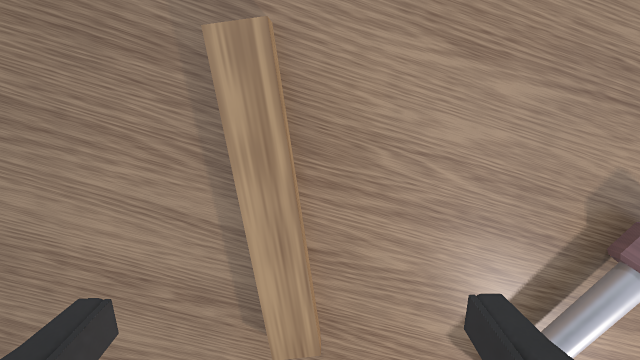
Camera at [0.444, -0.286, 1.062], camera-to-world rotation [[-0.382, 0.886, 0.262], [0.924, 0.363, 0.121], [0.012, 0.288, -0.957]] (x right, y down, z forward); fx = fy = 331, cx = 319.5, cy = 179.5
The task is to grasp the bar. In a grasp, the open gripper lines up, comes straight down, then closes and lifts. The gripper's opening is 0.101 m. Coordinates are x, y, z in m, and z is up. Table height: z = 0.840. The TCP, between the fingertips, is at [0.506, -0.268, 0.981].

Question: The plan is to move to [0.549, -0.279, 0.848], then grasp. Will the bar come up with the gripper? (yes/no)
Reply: yes

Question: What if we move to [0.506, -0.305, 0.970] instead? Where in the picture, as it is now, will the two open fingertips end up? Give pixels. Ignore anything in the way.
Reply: [19, 253] and [347, 250]

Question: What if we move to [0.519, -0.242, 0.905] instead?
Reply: [243, 251] and [434, 249]

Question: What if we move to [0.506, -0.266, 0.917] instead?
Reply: [198, 224] and [410, 222]

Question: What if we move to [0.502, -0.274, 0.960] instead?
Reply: [137, 259] and [430, 256]

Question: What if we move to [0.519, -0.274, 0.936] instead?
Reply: [157, 261] and [394, 259]
